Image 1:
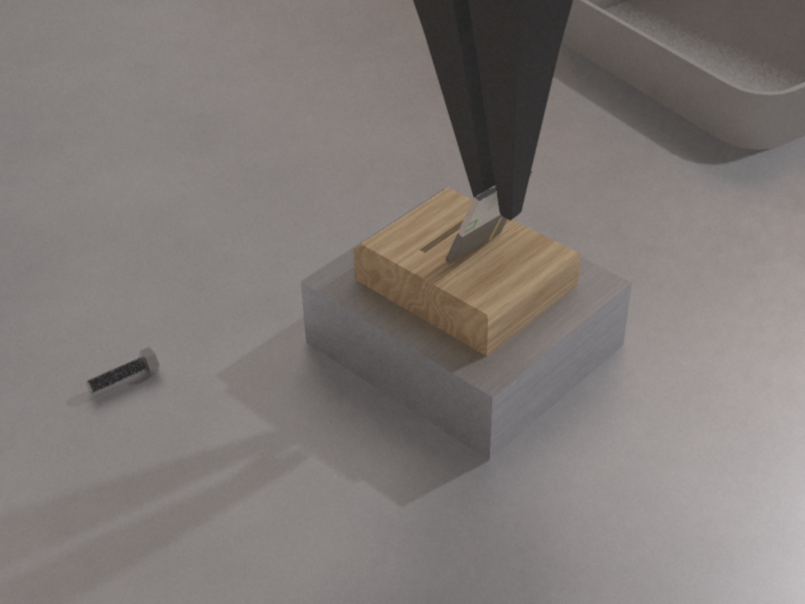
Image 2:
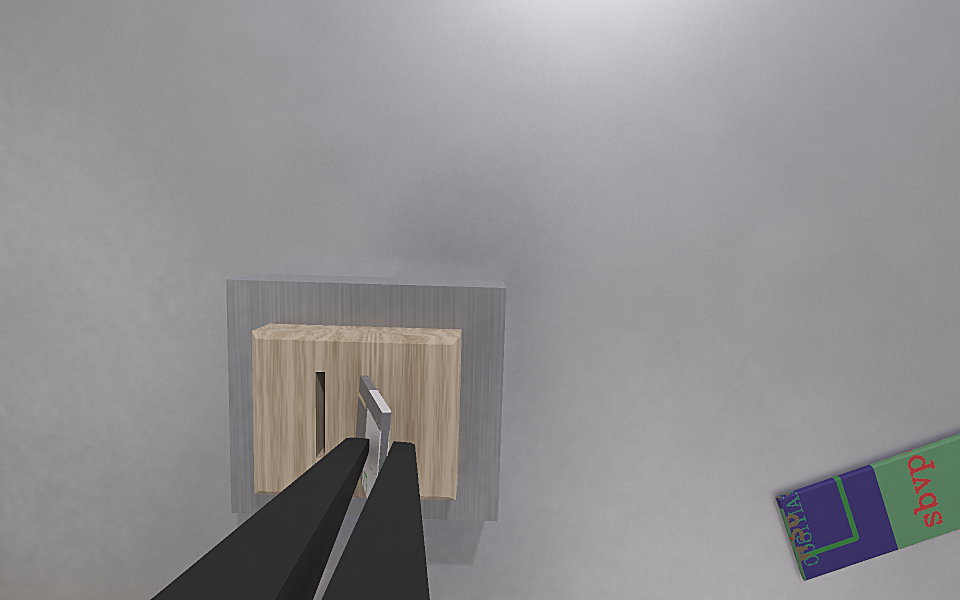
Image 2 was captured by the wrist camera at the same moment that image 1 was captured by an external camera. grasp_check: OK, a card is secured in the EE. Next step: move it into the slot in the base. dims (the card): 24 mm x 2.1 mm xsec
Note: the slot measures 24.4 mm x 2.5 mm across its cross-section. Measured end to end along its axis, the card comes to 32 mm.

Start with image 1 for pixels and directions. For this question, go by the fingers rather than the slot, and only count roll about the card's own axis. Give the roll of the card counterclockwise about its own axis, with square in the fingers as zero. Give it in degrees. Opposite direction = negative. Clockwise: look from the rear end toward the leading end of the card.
0
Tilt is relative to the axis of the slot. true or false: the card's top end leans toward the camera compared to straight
true
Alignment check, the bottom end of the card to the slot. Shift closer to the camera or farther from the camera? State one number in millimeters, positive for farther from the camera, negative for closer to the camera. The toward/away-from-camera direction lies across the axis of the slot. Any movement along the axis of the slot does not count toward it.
7.4
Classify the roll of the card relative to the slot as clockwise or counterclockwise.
clockwise
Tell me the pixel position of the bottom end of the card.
x=472, y=246
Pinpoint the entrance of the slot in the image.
x=446, y=234
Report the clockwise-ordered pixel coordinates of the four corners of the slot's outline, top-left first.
x=419, y=249, x=467, y=216, x=473, y=219, x=424, y=252
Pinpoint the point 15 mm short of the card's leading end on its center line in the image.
x=487, y=218
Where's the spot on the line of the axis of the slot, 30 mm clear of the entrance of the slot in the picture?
x=447, y=157
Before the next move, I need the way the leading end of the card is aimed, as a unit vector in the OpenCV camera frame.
[-0.25, 0.56, 0.79]
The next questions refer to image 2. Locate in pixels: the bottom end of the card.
x=360, y=417
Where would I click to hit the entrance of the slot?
x=320, y=415
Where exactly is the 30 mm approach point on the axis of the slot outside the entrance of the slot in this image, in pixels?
x=279, y=459
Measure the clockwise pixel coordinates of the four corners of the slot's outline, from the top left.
x=315, y=371, x=324, y=372, x=324, y=458, x=315, y=457
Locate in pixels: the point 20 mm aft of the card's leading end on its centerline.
x=373, y=444
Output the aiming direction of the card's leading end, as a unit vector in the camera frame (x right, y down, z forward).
[-0.35, -0.12, 0.93]
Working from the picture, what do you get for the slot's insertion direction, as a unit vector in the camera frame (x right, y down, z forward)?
[0.01, -0.11, 0.99]
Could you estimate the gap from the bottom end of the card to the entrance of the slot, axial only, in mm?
0.7
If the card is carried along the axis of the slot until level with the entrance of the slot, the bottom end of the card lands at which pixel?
x=361, y=417
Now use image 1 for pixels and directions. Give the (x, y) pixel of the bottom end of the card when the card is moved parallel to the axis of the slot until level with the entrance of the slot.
x=472, y=248
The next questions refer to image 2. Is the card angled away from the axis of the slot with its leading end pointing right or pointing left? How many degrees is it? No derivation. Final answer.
21 deg left
